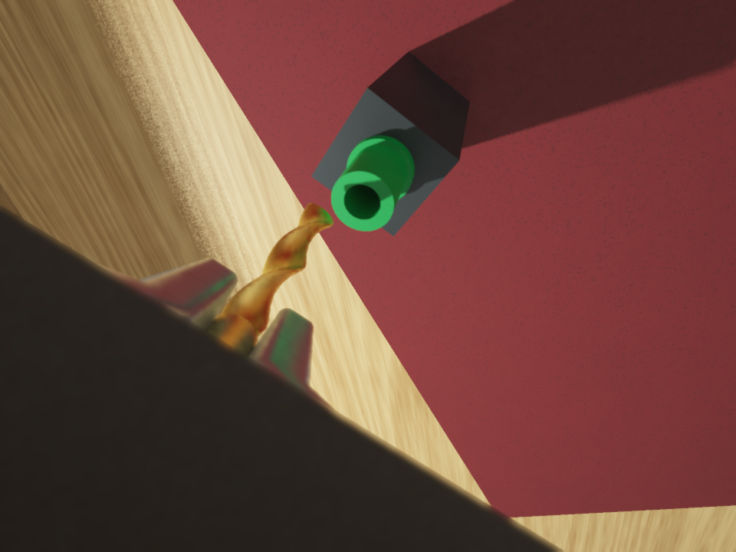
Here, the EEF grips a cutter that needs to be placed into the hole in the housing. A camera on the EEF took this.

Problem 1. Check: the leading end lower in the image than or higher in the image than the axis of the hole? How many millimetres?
lower, 2.2 mm
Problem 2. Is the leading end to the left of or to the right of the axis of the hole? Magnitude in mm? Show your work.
Leading end at (320, 214), hole at (362, 202)
Gap along the axis ≈ 6.2 mm
Pushed straight in, it lands at (326, 205)
Its miss has a component of 35.5 px left
Scale that way ≈ 3.19 px/mm
Offset = 35.5 / 3.19 = 11.1 mm
=> left, 11.1 mm
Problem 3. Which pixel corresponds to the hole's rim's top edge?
(361, 184)
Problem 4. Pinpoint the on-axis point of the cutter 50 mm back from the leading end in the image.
(243, 320)
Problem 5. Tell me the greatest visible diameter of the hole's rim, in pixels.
38 px
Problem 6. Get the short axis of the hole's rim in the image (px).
34 px
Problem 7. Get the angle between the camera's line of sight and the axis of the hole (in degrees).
28 degrees
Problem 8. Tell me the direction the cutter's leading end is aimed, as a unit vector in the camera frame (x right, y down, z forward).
[0.22, -0.54, 0.81]
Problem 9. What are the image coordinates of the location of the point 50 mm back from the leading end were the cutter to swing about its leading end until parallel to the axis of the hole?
(243, 320)
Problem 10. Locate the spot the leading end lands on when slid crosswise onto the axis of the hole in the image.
(357, 211)
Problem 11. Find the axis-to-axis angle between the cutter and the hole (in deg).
0 degrees
